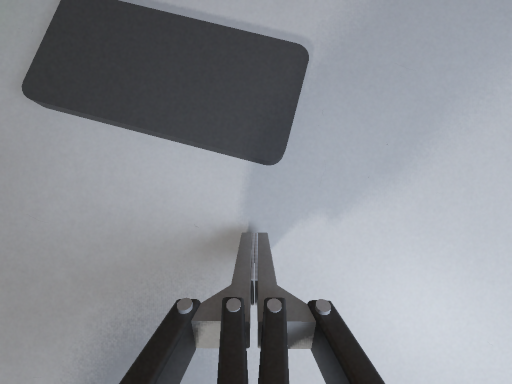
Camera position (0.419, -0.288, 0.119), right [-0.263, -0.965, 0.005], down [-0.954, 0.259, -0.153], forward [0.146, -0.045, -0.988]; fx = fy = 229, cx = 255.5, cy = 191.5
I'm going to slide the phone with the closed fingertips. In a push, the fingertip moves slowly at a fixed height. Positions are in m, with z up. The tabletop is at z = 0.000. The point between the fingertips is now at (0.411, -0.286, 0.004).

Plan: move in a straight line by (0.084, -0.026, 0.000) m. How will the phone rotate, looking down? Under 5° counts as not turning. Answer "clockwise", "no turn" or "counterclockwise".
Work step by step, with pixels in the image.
The push goes from (254, 244) to (260, 80).
In the image, it goes mostly up.
The center of mass is at (170, 76).
The push's line passes right of the center of mass.
Pushing up, right of the center of mass, turns it counterclockwise.
Answer: counterclockwise
